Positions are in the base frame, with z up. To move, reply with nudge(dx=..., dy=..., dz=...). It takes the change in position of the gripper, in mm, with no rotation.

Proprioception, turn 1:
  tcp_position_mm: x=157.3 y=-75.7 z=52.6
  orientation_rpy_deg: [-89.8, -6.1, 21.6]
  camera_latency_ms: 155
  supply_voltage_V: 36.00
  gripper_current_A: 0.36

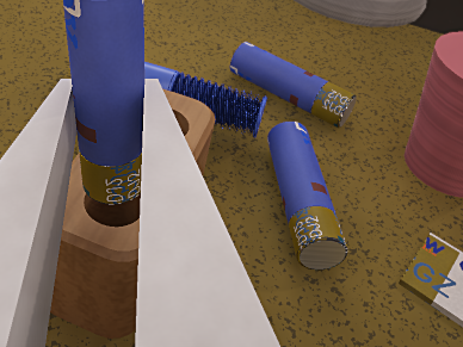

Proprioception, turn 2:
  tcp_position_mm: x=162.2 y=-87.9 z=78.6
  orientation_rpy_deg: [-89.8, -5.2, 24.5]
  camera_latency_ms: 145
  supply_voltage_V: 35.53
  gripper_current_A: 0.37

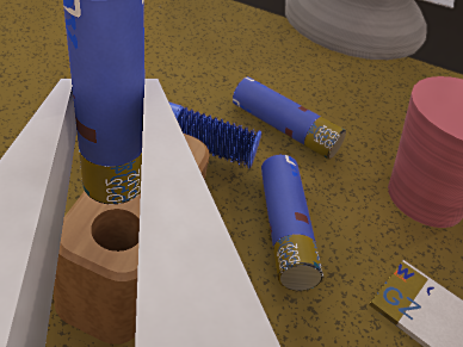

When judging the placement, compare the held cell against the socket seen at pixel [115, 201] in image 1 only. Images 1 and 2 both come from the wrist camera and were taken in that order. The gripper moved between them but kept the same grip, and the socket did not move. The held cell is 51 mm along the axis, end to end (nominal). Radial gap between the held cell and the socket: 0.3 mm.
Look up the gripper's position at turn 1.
x=157.3 y=-75.7 z=52.6

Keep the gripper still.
nudge(dx=0.0, dy=0.0, dz=0.0)
